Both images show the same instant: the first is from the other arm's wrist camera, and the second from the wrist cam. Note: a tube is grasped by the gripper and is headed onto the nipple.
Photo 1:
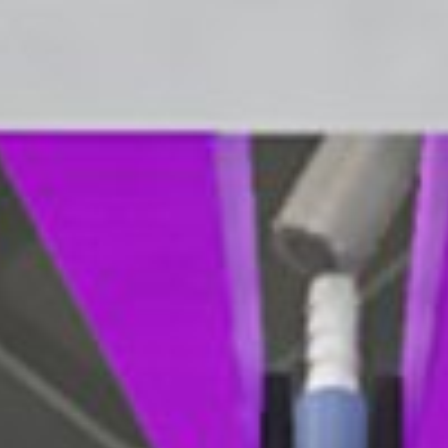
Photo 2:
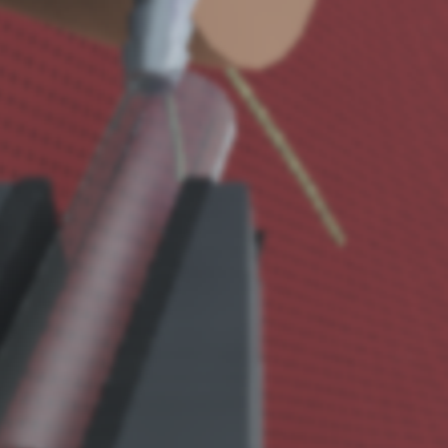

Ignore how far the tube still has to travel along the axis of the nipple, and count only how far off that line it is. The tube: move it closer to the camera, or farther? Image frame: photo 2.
Closer
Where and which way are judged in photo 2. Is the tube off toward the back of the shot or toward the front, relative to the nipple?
Toward the back
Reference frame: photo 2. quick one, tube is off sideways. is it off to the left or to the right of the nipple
to the right
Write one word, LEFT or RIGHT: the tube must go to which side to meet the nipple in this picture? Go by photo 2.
LEFT
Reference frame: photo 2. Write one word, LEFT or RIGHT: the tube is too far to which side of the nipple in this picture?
RIGHT
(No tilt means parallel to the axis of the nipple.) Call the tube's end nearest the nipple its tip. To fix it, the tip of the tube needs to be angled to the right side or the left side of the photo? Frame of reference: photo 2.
It needs to be angled to the left side.
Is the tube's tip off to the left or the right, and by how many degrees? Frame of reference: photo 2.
The right, 8°
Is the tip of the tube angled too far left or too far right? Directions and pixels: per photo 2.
Too far right
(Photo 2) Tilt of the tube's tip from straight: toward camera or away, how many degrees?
Away, 25°
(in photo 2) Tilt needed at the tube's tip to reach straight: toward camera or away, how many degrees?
Toward, 25°
